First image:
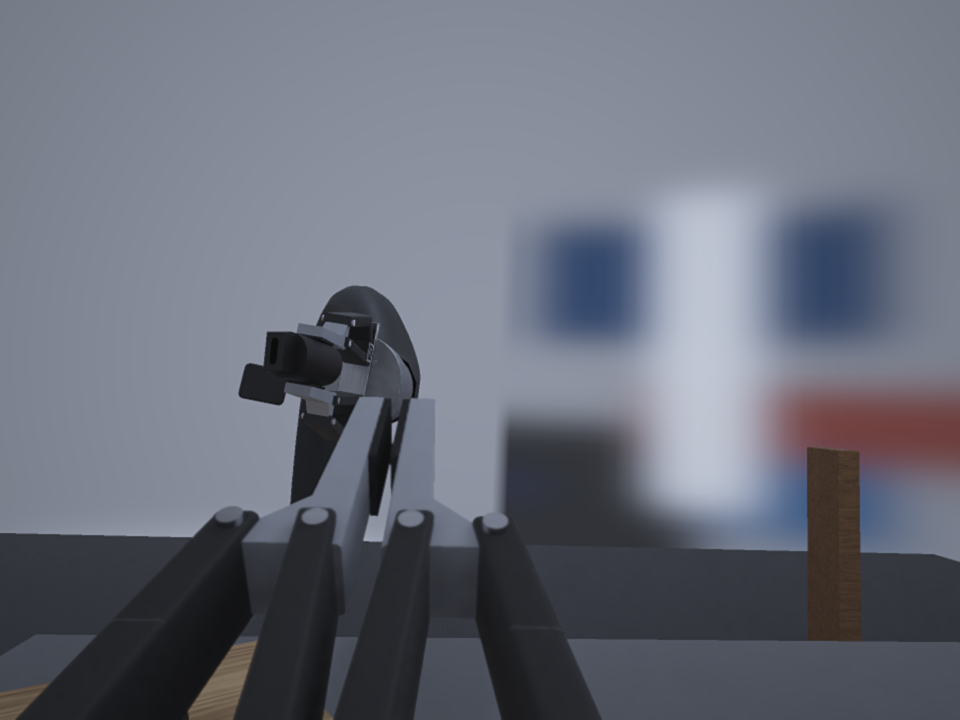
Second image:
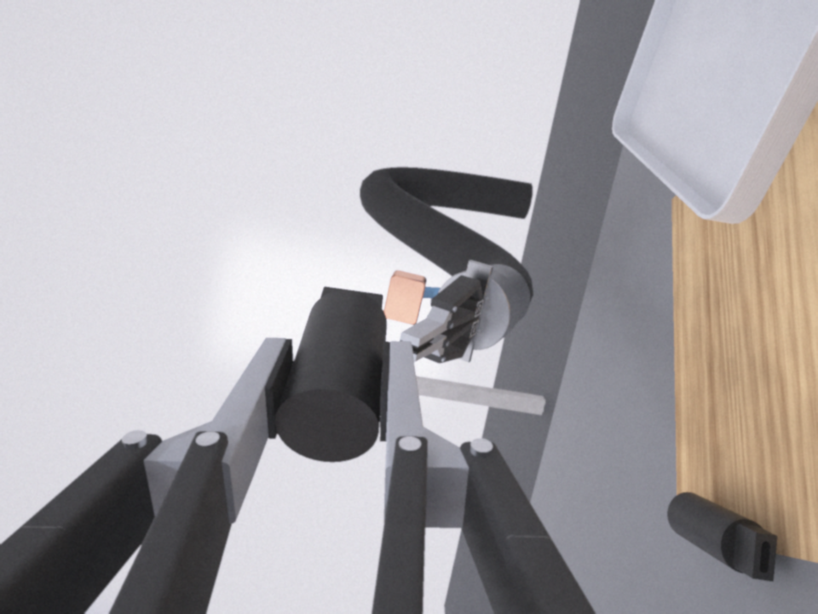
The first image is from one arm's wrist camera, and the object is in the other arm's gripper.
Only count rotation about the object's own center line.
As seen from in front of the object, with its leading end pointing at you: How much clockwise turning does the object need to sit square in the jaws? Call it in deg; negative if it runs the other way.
7
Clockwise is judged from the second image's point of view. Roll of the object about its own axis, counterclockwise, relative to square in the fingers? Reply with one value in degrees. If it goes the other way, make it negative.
-7
